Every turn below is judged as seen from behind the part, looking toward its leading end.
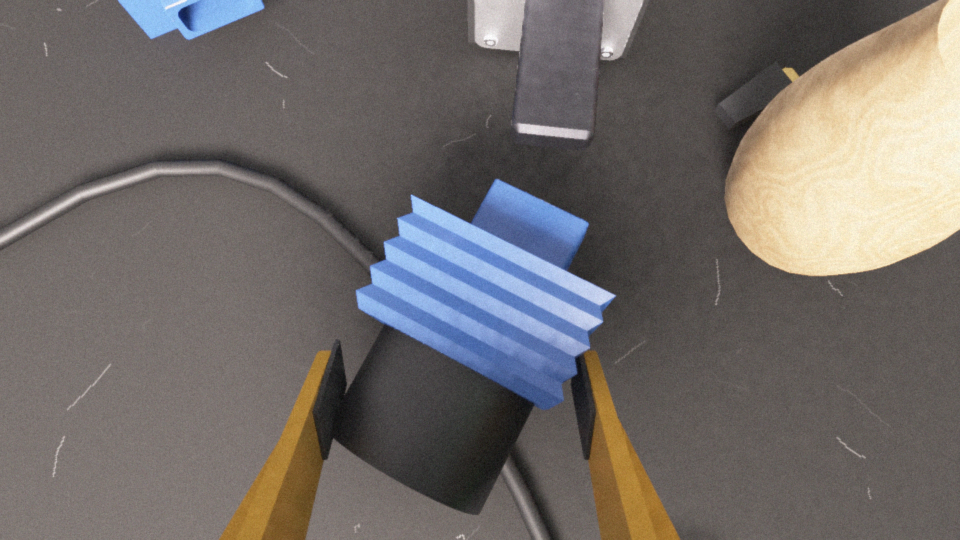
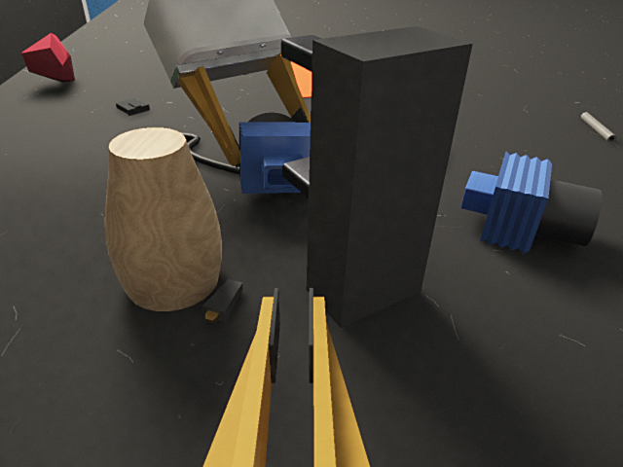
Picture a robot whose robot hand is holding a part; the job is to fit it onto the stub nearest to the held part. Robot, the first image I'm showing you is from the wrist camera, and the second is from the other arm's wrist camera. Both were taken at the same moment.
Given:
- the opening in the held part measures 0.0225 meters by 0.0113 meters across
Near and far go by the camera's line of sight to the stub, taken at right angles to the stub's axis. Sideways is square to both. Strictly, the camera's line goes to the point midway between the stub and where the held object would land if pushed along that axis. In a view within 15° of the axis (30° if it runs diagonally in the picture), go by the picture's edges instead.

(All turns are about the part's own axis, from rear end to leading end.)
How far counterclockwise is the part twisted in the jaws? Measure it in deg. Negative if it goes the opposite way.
4

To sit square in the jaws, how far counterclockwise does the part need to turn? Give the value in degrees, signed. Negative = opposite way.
-4
